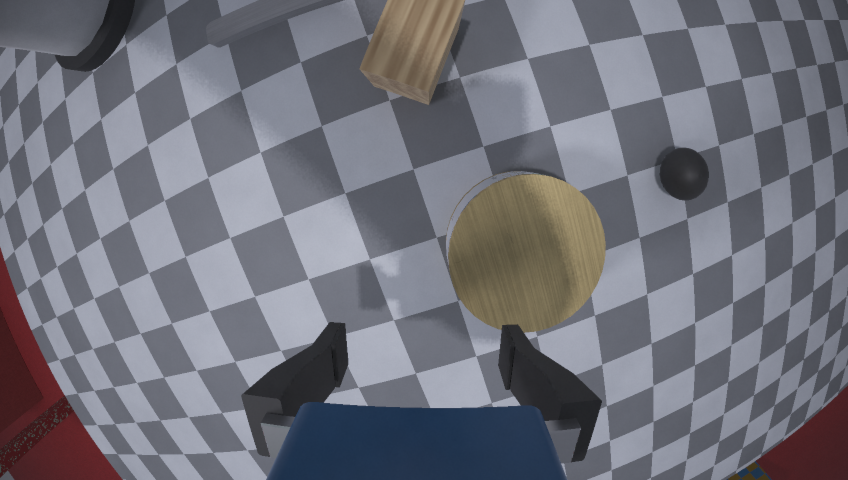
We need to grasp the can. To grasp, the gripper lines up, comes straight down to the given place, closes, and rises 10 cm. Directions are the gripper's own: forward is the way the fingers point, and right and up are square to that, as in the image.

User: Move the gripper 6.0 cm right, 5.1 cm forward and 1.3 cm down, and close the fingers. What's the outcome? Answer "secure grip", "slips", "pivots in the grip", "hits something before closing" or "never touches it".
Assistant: slips
